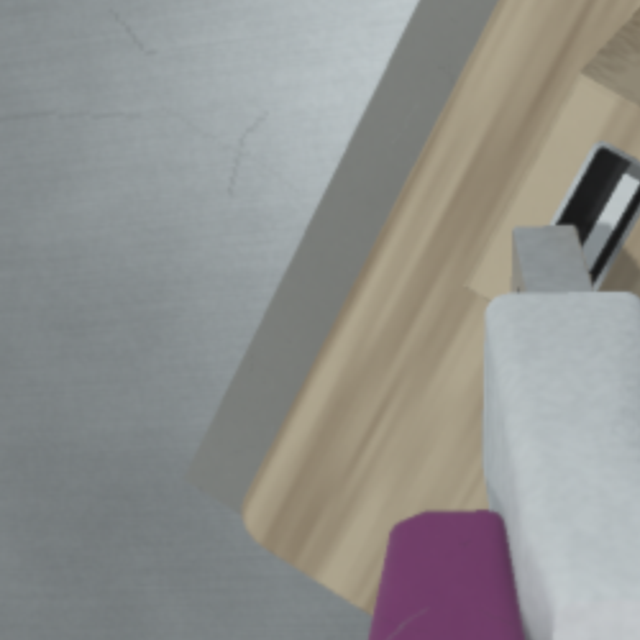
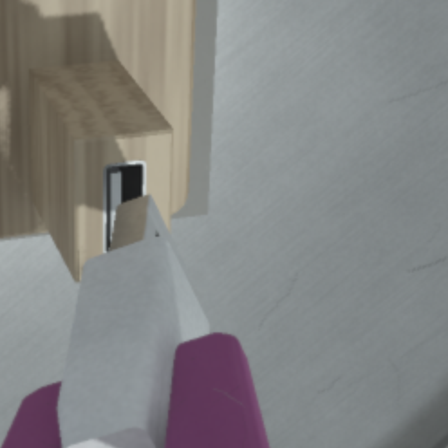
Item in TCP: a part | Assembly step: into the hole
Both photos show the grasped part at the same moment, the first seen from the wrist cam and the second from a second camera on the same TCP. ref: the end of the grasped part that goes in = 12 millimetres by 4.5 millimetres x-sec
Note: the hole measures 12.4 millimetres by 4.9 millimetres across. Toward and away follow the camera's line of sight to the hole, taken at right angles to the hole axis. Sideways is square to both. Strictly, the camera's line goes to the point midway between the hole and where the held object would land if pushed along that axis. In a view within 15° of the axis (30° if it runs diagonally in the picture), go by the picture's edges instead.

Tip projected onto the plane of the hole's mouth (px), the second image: [124, 195]
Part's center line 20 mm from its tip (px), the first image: [576, 448]
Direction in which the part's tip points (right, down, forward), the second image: [0.08, -0.56, 0.82]
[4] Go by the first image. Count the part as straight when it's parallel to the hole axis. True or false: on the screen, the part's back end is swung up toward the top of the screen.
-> False
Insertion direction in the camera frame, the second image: [-0.28, -0.50, 0.82]
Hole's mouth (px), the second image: [124, 209]
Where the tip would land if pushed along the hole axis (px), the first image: [579, 246]
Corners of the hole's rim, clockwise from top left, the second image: [106, 167], [143, 162], [141, 249], [105, 253]
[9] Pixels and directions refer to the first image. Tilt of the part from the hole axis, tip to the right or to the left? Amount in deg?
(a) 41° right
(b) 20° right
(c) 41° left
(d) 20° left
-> d
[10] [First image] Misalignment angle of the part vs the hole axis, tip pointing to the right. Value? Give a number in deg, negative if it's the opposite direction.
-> -20
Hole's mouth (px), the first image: [591, 225]
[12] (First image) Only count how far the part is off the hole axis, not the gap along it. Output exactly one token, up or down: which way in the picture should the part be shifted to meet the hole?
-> up
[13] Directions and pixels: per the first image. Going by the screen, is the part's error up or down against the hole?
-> The error is down on the screen.
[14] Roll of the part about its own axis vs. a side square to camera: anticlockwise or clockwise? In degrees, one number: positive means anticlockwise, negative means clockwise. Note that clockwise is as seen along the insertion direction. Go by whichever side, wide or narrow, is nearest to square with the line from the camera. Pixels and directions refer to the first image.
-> -13
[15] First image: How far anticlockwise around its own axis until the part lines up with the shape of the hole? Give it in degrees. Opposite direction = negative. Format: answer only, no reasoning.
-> -25
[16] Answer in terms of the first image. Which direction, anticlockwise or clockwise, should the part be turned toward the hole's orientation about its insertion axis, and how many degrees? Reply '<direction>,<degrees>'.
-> clockwise,25
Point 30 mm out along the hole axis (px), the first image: [486, 373]
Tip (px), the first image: [541, 300]
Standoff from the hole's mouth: 12.2 mm
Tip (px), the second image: [153, 239]
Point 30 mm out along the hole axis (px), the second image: [201, 328]
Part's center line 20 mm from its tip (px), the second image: [142, 335]
